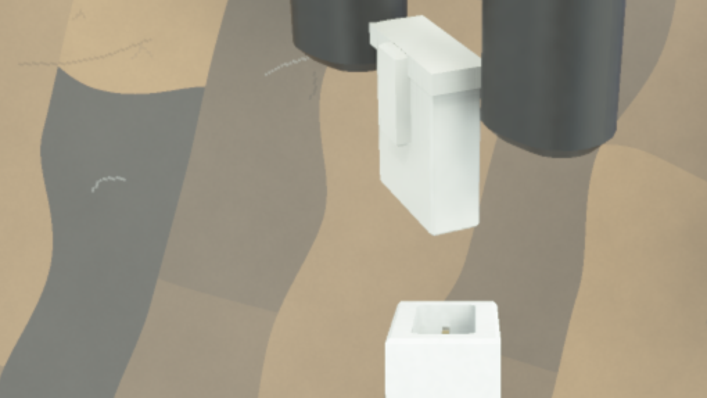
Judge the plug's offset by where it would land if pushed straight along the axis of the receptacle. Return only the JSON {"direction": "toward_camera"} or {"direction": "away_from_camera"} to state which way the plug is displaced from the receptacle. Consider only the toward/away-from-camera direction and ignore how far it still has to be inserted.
{"direction": "away_from_camera"}

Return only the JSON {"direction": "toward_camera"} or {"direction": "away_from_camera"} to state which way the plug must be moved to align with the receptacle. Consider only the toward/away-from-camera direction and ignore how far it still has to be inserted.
{"direction": "toward_camera"}

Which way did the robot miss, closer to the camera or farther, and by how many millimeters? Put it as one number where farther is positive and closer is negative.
+6.1 mm

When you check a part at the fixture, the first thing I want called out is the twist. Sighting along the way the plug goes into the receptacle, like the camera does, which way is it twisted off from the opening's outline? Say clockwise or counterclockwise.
counterclockwise

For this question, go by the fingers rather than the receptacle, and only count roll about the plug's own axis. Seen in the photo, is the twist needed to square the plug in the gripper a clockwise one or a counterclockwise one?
It's a counterclockwise twist.

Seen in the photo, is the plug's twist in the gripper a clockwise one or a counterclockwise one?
It's a clockwise twist.

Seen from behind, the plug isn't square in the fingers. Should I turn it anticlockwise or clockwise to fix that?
anticlockwise

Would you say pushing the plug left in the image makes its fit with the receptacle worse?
Yes

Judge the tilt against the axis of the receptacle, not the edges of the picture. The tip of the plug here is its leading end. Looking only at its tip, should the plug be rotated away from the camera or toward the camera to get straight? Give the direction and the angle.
Toward the camera, 21°

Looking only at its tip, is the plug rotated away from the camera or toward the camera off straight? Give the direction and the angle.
Away from the camera, 21°

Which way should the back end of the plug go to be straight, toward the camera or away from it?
Away from the camera, by 21°.
